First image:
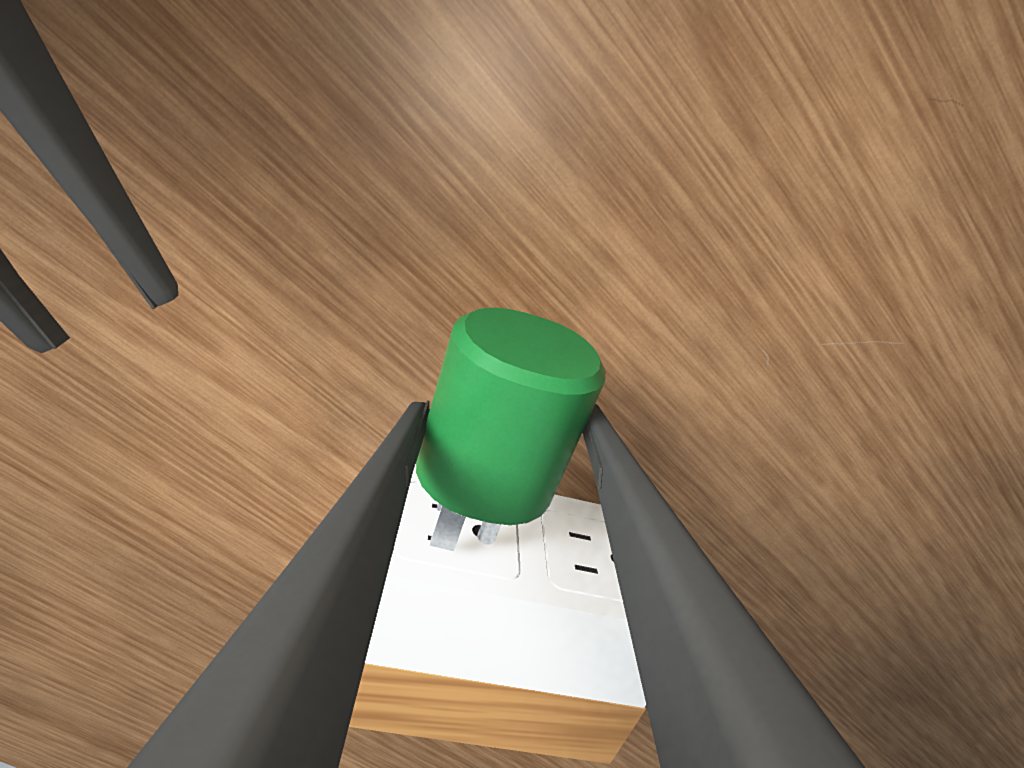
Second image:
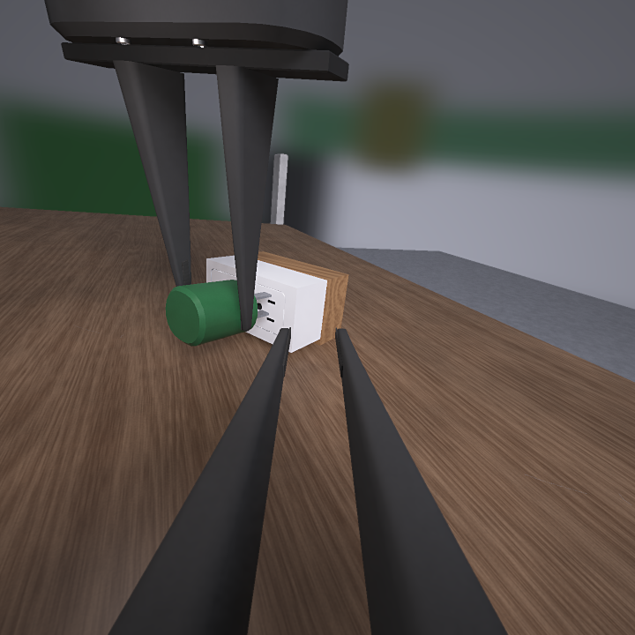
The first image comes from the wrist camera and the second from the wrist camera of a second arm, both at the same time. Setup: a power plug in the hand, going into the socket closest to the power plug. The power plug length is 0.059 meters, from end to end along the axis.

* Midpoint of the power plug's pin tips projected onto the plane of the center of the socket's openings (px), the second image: (265, 299)
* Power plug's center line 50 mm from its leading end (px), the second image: (196, 314)
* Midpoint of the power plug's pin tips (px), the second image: (261, 301)
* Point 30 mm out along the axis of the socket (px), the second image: (230, 319)
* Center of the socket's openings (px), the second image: (265, 308)
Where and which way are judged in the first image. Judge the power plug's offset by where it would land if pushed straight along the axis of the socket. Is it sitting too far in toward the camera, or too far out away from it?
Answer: Too far in toward the camera
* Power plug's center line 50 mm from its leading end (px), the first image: (521, 375)
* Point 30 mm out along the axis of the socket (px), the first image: (490, 438)
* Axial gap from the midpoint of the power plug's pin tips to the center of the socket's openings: 3.7 mm
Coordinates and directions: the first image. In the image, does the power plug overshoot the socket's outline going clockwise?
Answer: Yes.
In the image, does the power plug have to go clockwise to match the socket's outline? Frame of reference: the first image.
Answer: No.
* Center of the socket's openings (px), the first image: (460, 527)
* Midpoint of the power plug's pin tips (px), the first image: (463, 533)
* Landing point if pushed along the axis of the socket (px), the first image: (460, 543)
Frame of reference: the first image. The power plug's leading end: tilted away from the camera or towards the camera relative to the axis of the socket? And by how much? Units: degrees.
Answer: Away, 3 degrees
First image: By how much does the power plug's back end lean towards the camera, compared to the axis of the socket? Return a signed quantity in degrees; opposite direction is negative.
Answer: 3
